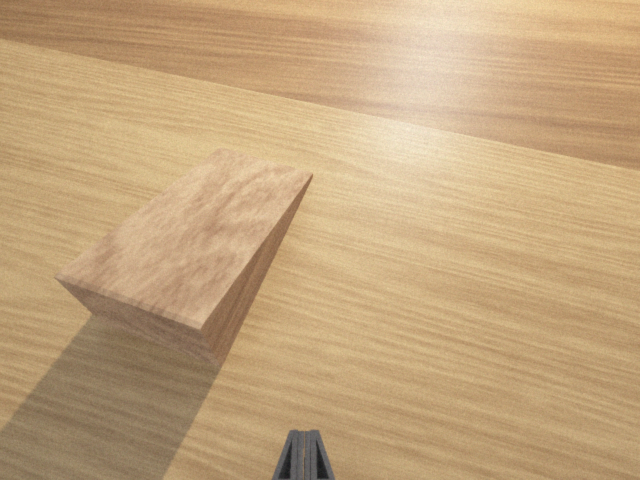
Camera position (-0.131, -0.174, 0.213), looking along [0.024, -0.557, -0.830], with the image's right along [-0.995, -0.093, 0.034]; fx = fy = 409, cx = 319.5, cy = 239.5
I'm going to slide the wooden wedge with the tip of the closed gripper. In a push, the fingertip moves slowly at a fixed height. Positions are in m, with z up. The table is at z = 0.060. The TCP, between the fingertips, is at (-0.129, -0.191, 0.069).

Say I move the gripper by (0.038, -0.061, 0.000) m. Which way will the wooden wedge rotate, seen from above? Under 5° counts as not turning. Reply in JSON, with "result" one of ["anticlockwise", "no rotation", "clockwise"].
{"result": "no rotation"}

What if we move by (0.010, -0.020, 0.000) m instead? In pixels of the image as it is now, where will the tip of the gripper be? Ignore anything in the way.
(283, 378)
